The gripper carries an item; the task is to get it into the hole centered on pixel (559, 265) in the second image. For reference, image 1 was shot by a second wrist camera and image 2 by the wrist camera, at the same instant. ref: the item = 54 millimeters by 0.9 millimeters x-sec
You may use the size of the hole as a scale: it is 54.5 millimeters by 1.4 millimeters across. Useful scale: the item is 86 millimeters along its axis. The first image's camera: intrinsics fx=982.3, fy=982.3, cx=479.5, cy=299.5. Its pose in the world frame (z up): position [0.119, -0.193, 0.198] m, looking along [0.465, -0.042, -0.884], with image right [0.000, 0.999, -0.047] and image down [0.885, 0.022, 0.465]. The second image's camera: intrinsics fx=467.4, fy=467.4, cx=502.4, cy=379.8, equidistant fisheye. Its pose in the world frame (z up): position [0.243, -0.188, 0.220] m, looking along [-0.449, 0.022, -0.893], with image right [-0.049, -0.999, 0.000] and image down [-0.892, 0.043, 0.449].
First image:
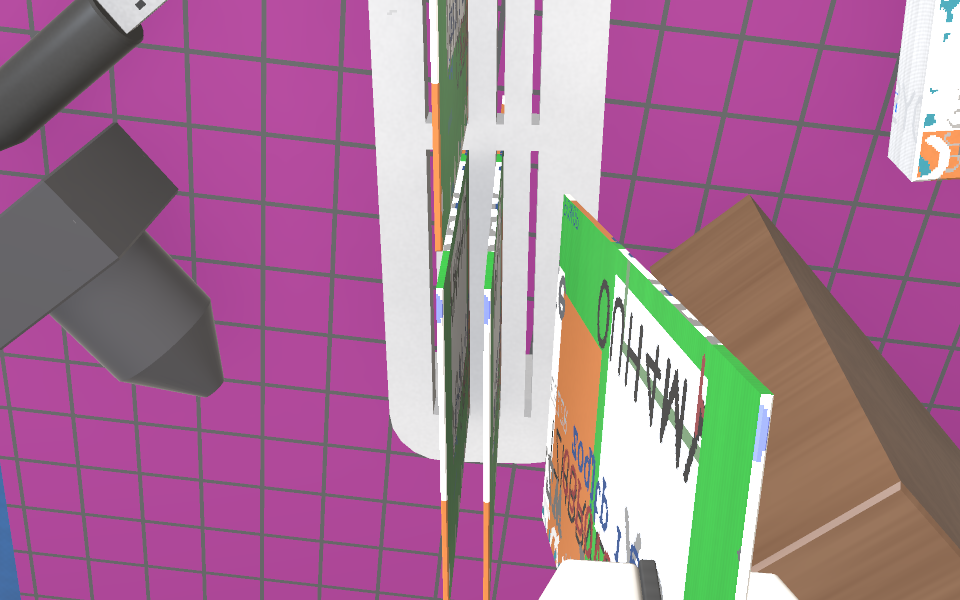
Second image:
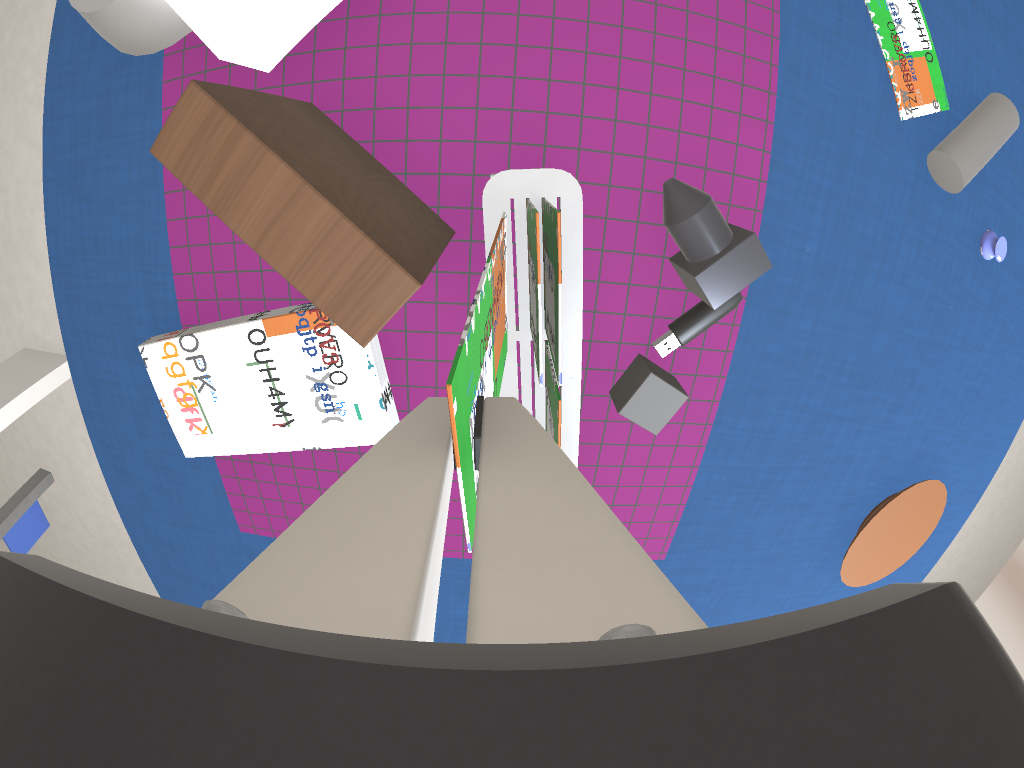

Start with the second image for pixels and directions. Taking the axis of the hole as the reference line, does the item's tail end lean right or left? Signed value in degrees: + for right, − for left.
-6.4
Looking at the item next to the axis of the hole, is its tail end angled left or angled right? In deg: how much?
left, 6.4°
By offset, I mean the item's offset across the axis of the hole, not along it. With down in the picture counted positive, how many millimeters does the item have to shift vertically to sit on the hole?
-1.9 mm
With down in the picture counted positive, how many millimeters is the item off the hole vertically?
1.9 mm
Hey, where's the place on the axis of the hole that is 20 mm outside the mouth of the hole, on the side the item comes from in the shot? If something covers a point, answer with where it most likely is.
(566, 277)
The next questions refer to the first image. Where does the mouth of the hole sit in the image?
(433, 291)
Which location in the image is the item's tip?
(554, 361)
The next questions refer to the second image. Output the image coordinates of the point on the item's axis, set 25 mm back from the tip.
(496, 324)
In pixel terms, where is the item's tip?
(505, 285)
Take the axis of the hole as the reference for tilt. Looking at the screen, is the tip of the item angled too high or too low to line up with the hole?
Too high
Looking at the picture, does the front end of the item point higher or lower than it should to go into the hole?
higher
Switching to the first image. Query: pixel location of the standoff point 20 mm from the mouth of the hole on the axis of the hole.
(422, 346)
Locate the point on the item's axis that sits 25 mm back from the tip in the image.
(582, 421)
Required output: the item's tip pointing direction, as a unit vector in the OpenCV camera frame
[-0.08, -0.26, 0.96]
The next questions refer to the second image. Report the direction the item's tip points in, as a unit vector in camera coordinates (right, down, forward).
[0.11, -0.63, 0.77]
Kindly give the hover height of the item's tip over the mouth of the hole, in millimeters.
25.2 mm
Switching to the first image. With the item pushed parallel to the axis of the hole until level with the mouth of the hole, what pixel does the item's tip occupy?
(552, 289)
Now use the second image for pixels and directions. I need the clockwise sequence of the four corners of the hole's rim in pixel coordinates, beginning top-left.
(556, 199), (560, 199), (562, 326), (558, 327)
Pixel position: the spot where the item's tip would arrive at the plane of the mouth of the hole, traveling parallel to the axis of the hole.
(505, 269)
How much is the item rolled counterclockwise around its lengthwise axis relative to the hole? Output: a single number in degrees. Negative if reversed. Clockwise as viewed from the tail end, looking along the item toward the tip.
-2.8
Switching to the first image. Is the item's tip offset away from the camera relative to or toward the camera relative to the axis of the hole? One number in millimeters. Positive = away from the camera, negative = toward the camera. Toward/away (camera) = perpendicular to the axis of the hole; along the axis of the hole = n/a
-2.2
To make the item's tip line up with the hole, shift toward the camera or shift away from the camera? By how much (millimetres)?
away, 2.2 mm
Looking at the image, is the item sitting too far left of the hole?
No
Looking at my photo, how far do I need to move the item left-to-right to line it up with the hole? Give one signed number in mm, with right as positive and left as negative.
-21.6 mm
